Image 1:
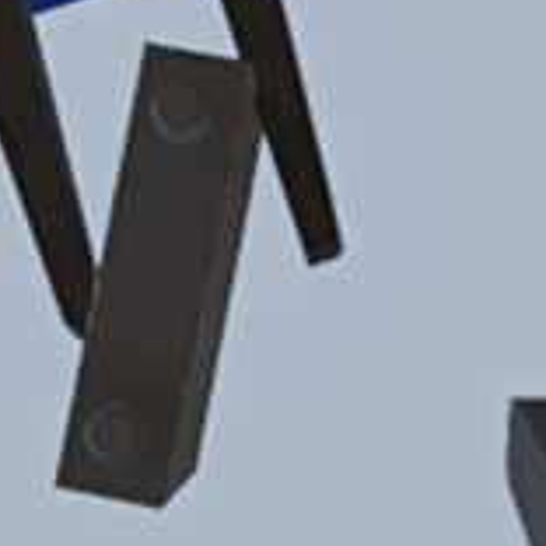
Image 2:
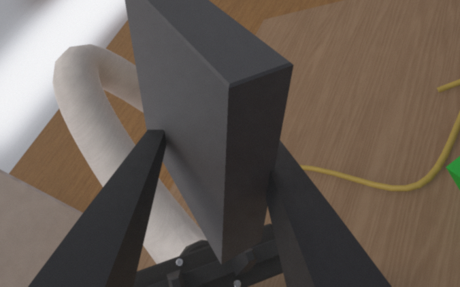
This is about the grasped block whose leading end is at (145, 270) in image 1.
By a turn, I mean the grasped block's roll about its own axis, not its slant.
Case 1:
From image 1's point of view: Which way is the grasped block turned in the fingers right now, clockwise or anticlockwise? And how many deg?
Clockwise, 29°

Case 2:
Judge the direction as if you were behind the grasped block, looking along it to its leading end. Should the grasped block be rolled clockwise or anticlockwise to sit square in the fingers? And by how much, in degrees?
Clockwise, 29°

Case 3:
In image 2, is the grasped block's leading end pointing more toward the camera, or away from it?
Away
